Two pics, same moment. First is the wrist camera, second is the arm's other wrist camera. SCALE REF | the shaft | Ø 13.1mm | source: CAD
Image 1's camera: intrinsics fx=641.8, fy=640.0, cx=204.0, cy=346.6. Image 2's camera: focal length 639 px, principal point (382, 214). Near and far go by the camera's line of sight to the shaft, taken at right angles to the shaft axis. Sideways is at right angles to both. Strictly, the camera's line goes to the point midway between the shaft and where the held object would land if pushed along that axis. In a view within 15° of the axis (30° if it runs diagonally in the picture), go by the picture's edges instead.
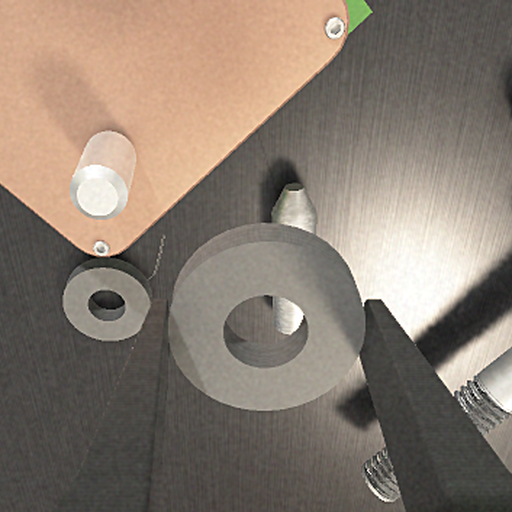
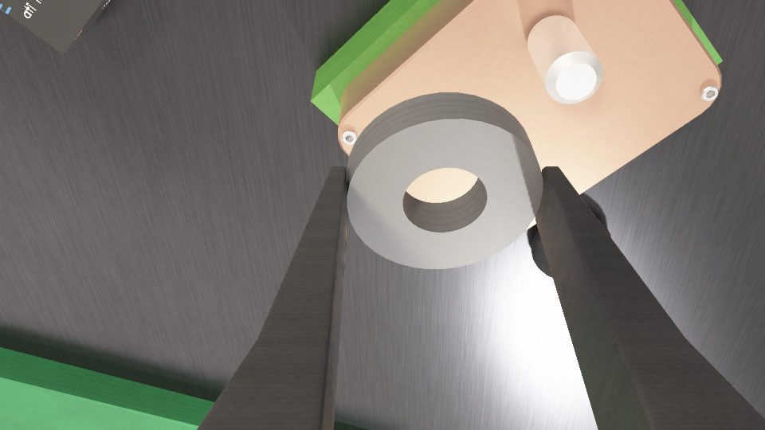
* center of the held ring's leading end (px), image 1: (264, 309)
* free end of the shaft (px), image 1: (97, 197)
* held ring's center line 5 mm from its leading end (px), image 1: (265, 324)
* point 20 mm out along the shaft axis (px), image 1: (84, 238)
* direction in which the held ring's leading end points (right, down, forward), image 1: [0.05, -0.53, 0.84]
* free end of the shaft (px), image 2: (576, 82)
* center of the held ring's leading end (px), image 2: (439, 172)
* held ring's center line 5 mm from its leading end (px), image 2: (442, 190)
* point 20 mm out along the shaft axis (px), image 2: (600, 124)
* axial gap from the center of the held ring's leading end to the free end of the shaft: 4.16 cm
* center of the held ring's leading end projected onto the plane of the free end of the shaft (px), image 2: (426, 71)
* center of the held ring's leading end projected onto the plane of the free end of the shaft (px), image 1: (250, 207)

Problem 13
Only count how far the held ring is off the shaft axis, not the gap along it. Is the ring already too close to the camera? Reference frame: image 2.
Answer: Yes

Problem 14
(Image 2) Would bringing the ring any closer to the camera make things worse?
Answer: Yes

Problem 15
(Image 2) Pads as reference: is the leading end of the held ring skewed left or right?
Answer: left

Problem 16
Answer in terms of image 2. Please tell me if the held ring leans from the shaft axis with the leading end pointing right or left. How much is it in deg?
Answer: 0.5° left

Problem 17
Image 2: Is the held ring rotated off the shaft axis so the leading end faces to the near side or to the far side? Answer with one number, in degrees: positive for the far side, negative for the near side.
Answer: -5.3
